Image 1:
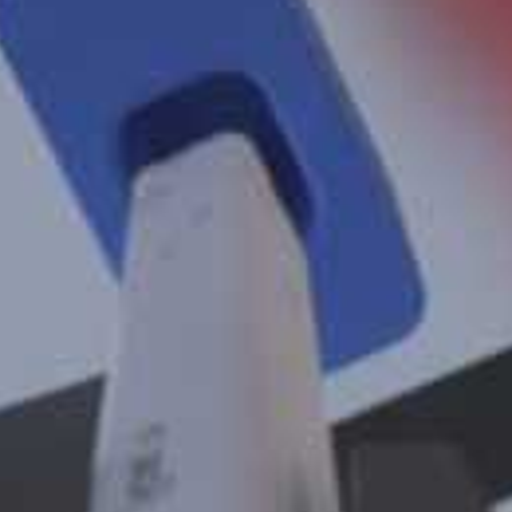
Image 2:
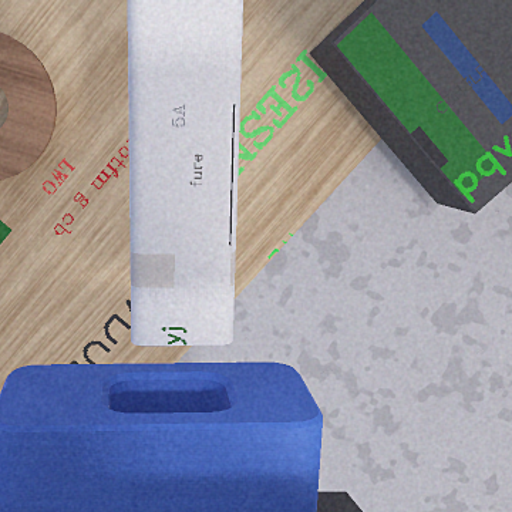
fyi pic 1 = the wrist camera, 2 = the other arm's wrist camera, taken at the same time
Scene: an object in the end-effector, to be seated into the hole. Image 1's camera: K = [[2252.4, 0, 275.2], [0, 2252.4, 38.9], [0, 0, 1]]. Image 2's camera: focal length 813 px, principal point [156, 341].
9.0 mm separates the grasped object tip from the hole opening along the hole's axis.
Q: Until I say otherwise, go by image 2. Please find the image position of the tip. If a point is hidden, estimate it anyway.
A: [180, 334]
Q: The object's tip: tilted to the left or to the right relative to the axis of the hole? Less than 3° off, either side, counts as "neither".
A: neither
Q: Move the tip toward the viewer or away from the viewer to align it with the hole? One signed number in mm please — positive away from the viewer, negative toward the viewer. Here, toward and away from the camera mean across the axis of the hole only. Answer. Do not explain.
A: 0.4
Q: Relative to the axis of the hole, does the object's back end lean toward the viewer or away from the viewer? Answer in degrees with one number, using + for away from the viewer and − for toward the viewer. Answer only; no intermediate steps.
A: 0
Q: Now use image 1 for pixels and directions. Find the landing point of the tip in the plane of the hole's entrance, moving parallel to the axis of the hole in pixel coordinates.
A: [220, 198]
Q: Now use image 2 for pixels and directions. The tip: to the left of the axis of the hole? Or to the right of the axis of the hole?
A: right
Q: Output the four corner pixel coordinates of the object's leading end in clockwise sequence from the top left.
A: [131, 323], [225, 322], [234, 345], [131, 346]
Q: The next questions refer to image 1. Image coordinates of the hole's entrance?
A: [217, 179]
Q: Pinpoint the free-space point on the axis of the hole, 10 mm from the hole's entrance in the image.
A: [217, 207]
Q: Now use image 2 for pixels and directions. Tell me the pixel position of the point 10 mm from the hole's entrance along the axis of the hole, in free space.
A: [168, 326]
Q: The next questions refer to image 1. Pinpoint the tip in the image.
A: [220, 224]
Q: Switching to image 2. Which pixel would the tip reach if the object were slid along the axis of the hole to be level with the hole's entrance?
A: [180, 392]
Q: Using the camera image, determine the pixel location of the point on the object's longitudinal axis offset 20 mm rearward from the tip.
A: [181, 194]
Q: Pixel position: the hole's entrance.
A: [168, 391]
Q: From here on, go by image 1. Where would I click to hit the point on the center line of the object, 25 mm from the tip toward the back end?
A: [220, 311]
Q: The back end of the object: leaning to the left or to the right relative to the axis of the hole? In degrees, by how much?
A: 0°
